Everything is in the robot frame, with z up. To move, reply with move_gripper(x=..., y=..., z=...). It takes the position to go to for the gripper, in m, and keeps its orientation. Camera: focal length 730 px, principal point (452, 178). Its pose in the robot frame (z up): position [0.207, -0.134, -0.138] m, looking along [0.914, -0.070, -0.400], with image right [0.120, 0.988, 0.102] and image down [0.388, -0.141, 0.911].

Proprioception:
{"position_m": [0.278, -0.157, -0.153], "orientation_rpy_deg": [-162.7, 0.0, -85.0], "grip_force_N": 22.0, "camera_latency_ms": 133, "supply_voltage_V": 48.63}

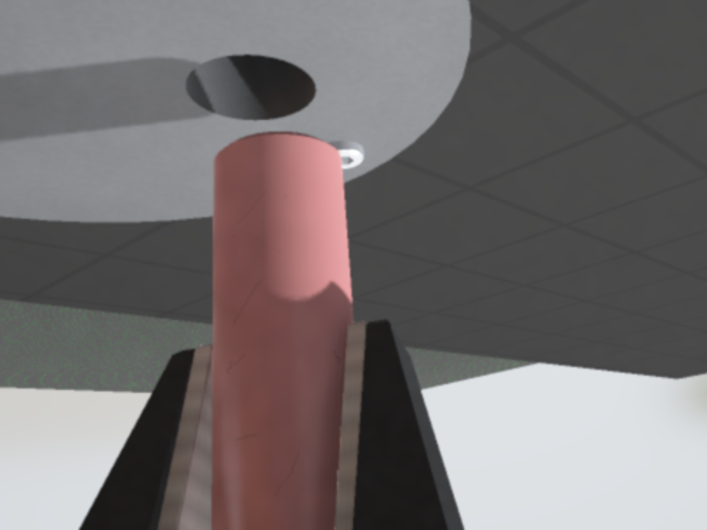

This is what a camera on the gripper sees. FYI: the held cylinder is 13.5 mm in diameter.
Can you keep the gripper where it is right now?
move_gripper(x=0.278, y=-0.157, z=-0.153)

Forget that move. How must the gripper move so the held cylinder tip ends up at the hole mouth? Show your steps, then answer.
Now at [0.278, -0.157, -0.153]
Move by [0.002, -0.004, -0.010]
x: 0.278 + 0.002 = 0.280
y: -0.157 - 0.004 = -0.161
z: -0.153 - 0.010 = -0.163
Answer: move_gripper(x=0.280, y=-0.161, z=-0.163)

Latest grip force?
22.0 N
